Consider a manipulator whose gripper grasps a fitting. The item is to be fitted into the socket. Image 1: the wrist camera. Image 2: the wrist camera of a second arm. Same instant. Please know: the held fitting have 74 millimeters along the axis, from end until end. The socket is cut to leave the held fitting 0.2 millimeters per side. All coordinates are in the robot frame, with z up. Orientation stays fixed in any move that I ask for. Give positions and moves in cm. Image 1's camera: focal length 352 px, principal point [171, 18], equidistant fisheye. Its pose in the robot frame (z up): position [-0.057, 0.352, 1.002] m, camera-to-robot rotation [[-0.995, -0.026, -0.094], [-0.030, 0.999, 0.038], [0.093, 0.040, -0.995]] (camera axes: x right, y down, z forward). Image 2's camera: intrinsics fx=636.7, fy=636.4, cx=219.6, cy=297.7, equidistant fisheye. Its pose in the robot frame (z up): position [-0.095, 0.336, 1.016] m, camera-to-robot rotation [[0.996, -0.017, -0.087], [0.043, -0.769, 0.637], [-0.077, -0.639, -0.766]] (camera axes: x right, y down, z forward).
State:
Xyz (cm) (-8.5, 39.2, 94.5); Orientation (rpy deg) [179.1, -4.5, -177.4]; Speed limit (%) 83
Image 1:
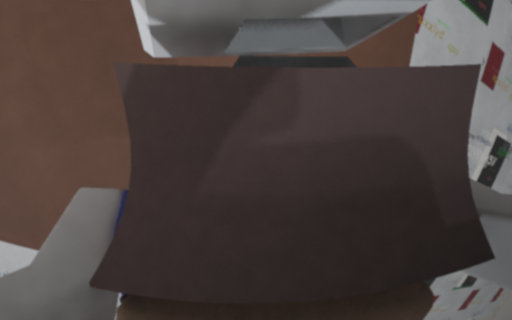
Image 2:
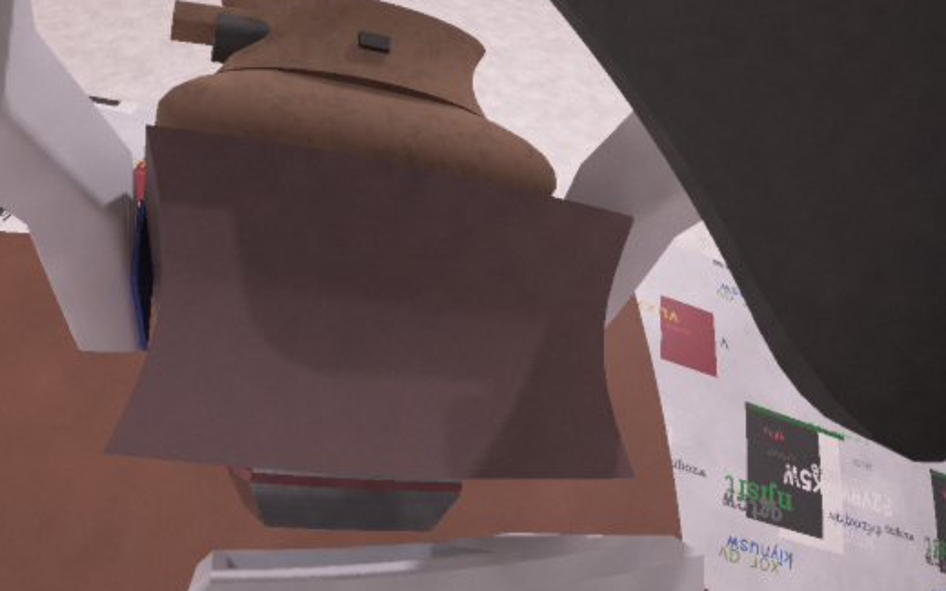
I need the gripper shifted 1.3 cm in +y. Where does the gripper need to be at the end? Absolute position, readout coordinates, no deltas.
(-8.5, 40.5, 94.5)
